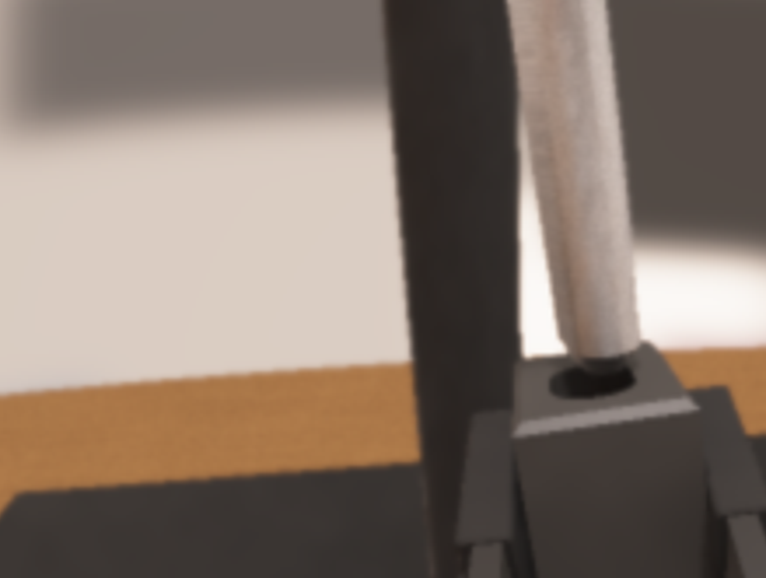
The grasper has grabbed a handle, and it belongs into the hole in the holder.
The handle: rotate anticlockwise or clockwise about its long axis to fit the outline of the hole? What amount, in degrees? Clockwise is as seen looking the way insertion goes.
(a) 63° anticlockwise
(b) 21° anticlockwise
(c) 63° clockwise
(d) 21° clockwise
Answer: d
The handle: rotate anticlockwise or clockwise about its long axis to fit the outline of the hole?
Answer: Clockwise
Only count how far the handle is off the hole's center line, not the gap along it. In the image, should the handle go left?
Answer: Yes
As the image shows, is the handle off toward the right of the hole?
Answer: Yes
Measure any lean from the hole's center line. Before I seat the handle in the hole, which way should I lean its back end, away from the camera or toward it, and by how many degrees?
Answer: Away from the camera, by 8 degrees.
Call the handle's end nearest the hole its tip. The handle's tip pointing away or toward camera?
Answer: away
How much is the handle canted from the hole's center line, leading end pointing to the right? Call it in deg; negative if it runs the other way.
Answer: 0
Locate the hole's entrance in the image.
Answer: [591, 380]
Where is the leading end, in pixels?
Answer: [601, 361]
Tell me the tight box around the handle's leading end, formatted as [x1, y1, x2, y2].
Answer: [576, 350, 626, 374]
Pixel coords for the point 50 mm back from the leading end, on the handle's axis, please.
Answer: [558, 20]
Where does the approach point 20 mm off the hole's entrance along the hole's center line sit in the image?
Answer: [573, 241]
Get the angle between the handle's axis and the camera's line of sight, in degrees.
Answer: 66°
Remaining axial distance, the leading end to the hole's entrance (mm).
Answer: 0.8 mm
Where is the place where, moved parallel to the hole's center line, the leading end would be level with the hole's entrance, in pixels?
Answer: [601, 367]
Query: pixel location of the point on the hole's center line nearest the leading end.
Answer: [590, 374]
